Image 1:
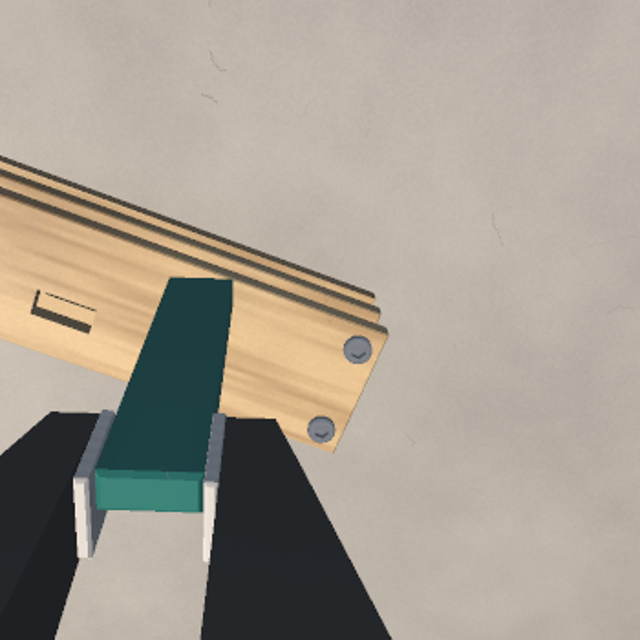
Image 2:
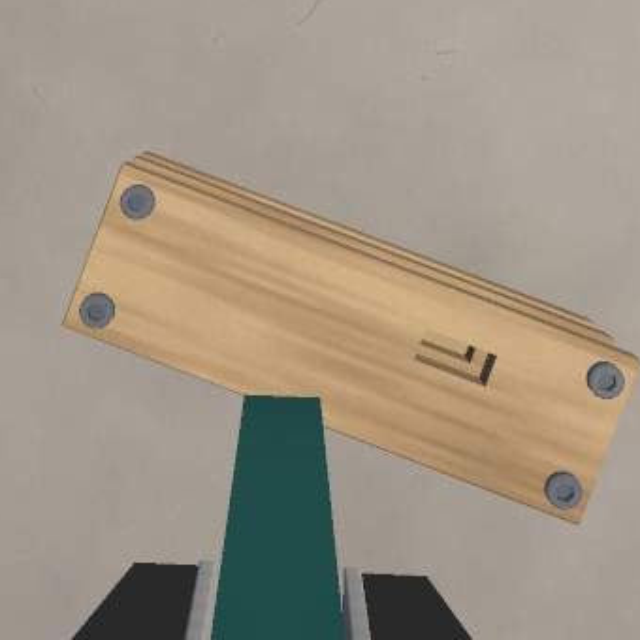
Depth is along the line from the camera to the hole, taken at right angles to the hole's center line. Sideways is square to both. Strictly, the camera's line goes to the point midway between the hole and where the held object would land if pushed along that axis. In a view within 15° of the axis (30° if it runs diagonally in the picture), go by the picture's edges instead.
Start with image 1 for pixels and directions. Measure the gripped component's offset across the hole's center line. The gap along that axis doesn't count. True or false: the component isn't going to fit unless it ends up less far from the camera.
False
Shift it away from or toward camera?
Away
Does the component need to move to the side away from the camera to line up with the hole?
Yes
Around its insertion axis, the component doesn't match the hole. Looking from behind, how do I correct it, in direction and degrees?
Clockwise by 19°
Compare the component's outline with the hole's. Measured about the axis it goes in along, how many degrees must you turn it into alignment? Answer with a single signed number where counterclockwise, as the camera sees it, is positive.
-19 degrees
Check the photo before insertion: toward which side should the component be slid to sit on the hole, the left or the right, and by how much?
The left, 25 mm
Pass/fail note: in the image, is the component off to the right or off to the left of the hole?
Off to the right
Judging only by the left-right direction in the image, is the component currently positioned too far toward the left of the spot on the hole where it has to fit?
No
